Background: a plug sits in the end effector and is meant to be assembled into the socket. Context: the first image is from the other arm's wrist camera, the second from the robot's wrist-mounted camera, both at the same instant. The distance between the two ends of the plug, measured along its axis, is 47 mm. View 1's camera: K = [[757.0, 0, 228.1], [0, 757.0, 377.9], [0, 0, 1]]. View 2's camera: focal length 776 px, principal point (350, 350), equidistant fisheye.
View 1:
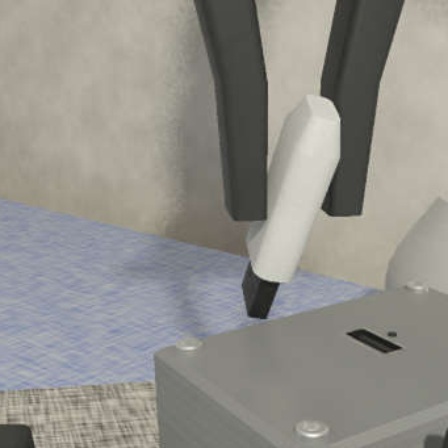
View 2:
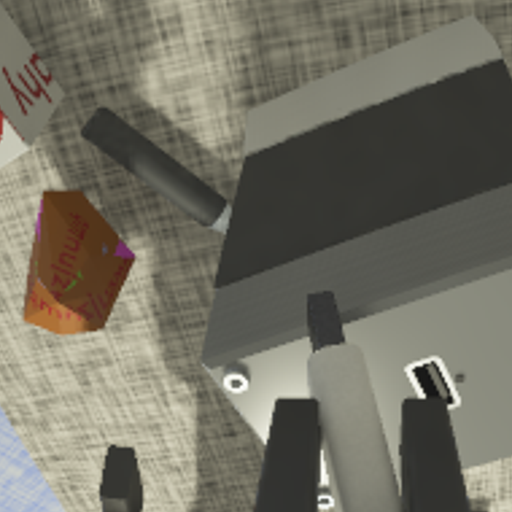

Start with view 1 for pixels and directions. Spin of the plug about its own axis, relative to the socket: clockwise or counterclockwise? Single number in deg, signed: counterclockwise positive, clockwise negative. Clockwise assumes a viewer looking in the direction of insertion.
-24
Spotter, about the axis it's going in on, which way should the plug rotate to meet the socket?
Counterclockwise
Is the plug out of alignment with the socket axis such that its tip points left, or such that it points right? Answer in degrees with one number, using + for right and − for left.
-17
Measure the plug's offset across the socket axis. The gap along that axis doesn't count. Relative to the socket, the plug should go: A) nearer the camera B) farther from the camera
A
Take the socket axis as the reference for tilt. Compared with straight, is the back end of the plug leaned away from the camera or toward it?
Toward the camera
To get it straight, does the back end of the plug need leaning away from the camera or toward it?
Away from the camera
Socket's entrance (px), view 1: (373, 340)
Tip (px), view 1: (253, 302)
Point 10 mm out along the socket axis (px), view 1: (376, 296)
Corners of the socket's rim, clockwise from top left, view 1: (344, 333), (362, 328), (403, 348), (384, 354)
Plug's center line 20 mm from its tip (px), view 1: (279, 229)
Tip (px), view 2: (319, 310)
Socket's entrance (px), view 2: (433, 385)
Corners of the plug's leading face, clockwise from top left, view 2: (306, 293), (332, 289), (331, 326), (307, 330)
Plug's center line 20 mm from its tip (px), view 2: (344, 410)
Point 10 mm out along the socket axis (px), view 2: (437, 422)
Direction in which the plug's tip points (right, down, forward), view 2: [-0.22, -0.85, 0.49]
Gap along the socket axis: 2.3 mm
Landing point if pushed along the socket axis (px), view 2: (320, 302)
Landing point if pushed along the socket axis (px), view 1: (253, 311)
